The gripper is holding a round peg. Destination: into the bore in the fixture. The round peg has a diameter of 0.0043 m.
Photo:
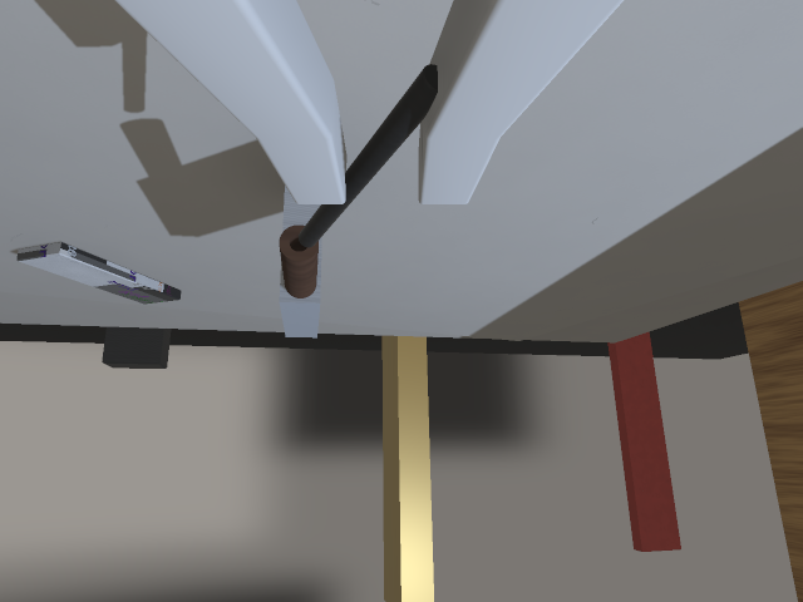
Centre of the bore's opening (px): (299, 242)
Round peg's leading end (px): (307, 238)
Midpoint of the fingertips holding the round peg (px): (382, 177)
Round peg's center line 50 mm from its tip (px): (405, 117)
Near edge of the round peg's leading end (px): (307, 247)
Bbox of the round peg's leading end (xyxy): [298, 230, 316, 247]
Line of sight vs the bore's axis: 22°
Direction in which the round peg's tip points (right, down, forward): [-0.44, 0.25, 0.86]
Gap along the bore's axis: 7.9 mm
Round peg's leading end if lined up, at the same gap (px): (298, 229)
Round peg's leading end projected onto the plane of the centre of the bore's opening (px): (307, 251)
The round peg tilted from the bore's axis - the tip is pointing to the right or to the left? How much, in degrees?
Left, 17°
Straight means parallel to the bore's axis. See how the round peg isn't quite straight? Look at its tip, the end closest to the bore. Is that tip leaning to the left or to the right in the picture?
Left
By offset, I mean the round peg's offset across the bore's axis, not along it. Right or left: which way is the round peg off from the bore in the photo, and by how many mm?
Right, 1.9 mm
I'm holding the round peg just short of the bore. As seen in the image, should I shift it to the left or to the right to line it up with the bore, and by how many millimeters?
To the left, 1.9 mm
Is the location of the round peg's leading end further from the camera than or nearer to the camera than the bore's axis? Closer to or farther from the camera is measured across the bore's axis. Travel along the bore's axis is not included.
Nearer
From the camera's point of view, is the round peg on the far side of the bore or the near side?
The near side
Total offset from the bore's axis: 3.0 mm
